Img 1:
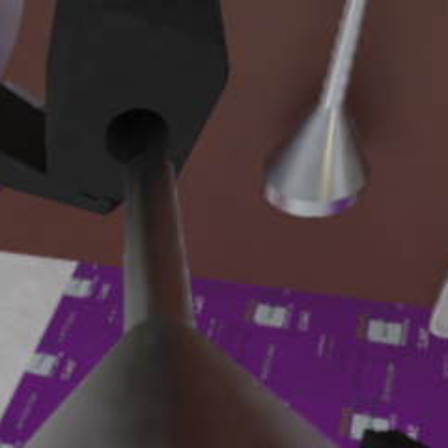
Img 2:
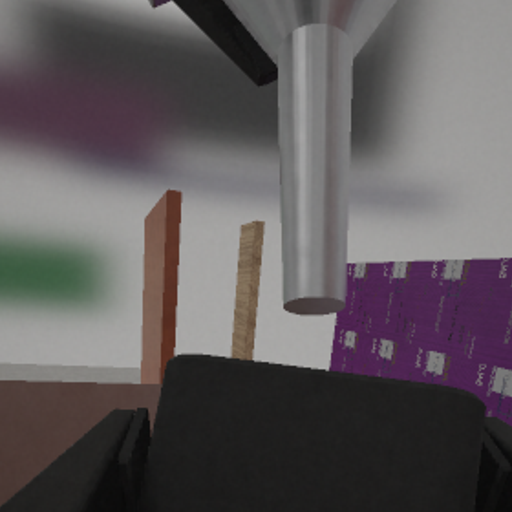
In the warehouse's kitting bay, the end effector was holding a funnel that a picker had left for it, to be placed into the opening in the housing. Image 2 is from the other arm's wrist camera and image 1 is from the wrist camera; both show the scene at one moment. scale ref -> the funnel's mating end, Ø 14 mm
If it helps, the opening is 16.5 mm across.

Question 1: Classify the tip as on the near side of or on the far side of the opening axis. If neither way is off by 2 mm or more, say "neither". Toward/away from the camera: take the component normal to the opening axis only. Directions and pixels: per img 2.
neither
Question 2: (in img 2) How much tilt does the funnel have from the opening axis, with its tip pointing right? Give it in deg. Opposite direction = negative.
9
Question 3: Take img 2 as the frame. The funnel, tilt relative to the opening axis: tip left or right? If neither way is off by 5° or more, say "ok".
Right
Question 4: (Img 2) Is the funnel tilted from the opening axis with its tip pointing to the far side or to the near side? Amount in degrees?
Far side, 4°
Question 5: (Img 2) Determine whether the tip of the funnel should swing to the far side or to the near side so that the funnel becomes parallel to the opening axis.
Near side
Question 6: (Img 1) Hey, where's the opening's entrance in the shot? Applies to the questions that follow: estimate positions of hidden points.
[137, 139]
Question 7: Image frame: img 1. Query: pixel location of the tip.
[149, 174]
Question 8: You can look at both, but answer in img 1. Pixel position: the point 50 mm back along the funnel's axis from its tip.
[161, 351]
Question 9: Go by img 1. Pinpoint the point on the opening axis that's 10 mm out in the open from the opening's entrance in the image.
[139, 171]
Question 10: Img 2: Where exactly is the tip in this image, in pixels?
[314, 306]
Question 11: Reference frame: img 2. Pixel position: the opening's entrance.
[331, 398]
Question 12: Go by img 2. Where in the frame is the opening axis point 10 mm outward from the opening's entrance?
[340, 343]
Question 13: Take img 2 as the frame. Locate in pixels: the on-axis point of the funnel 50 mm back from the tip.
[314, 43]
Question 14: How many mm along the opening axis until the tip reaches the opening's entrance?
16.2 mm
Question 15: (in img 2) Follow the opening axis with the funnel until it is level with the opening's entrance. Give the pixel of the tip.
[299, 394]
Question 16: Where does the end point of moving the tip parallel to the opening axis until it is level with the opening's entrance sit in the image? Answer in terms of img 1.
[145, 119]
